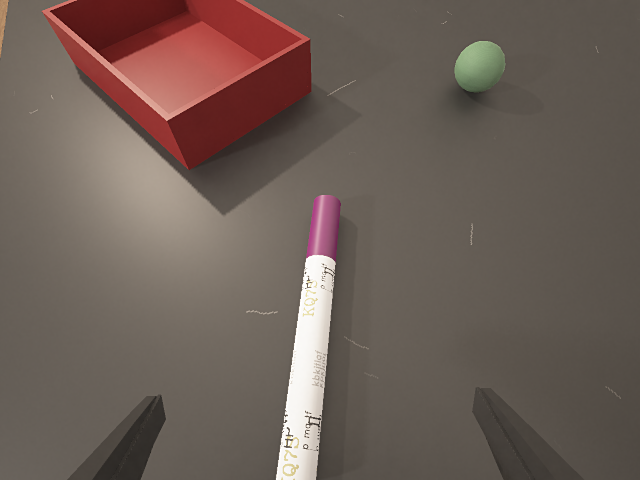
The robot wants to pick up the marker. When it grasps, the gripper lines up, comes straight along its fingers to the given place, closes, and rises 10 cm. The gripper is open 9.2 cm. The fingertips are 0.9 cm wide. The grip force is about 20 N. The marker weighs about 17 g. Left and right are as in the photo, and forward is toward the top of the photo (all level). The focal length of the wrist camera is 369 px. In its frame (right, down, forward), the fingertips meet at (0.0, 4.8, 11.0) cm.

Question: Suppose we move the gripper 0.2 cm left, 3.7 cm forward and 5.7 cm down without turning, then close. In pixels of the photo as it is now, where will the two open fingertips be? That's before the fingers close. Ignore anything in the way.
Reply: (219, 337) and (410, 332)

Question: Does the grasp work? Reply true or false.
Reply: true
